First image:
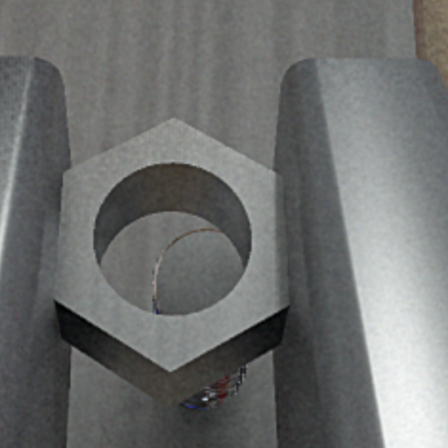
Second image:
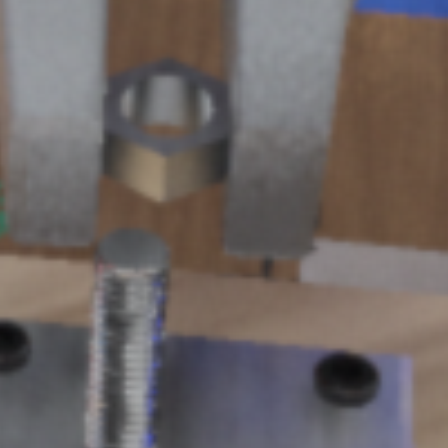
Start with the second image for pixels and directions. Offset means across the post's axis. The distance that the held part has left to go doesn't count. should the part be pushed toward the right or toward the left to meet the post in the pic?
toward the left
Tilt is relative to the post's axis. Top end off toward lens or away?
toward
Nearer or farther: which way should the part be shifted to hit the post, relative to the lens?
Nearer
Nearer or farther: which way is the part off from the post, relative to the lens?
Farther
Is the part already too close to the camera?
No
